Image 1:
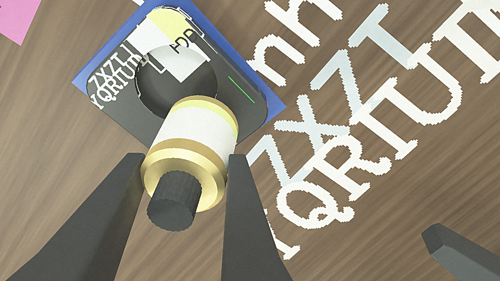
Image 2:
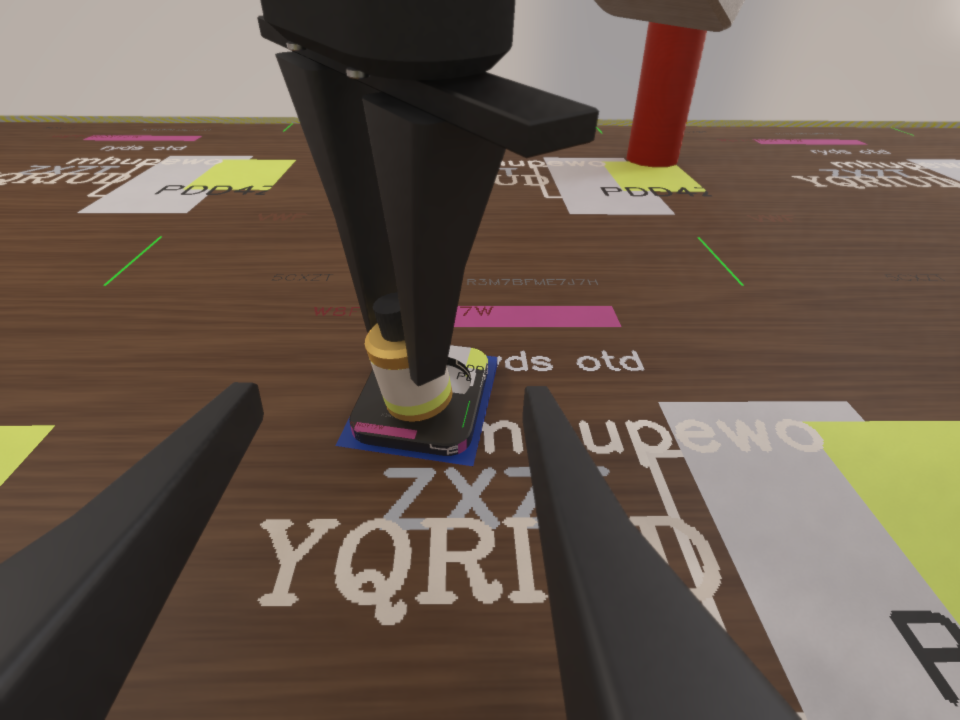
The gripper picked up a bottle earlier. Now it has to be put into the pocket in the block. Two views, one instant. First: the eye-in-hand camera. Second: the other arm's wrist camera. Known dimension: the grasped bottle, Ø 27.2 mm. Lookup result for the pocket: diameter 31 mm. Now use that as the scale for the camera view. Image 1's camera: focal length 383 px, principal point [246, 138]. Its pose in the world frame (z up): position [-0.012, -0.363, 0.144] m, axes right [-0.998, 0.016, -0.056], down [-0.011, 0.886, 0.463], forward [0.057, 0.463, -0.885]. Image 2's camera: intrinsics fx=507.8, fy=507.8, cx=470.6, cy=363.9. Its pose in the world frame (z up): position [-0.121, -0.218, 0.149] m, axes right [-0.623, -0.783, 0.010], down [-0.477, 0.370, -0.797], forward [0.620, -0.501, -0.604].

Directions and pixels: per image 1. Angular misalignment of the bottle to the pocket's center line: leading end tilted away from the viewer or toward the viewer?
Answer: Toward
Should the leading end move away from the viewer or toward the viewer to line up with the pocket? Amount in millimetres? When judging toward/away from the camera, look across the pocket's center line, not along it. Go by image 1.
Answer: Toward, 10.4 mm
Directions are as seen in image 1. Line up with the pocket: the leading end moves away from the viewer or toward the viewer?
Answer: Toward
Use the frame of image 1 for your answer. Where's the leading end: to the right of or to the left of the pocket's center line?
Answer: Right
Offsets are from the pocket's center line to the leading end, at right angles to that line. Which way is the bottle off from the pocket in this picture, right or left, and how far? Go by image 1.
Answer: Right, 13.9 mm
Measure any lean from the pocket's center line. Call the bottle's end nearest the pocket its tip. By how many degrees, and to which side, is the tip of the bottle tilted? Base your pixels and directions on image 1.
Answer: 5° to the right
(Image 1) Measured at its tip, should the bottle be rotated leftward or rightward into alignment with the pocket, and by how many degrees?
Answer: Leftward, 5°
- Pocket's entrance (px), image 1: [176, 85]
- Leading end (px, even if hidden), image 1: [204, 123]
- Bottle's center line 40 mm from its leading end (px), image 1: [176, 197]
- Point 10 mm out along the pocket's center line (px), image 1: [171, 96]
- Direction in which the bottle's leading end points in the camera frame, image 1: [0.12, -0.59, 0.80]
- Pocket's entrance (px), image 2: [435, 379]
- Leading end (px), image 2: [420, 400]
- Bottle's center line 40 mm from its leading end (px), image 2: [396, 319]
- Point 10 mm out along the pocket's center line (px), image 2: [434, 361]
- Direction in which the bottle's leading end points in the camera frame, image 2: [0.15, 0.76, 0.63]
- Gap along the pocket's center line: 3.8 mm
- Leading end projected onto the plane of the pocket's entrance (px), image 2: [421, 406]
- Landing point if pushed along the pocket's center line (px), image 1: [204, 118]
